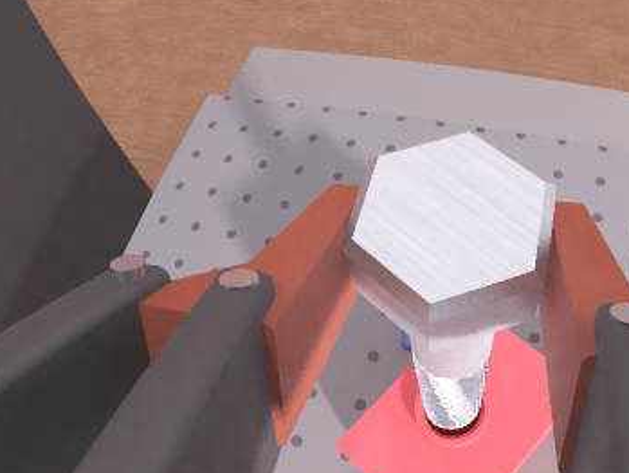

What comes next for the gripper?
It's lined up and straight, so push it straight in.
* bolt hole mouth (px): [452, 407]
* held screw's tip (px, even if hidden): [451, 401]
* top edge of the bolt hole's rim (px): [452, 380]
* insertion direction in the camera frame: [0.03, 0.54, 0.84]
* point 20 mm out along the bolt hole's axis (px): [450, 394]
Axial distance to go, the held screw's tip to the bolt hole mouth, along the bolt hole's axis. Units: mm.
Can't tell exactly when looking along the axis: roughly 6 to 28 mm. A look from the side would help.
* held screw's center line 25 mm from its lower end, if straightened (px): [449, 382]
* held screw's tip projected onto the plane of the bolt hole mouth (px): [452, 407]
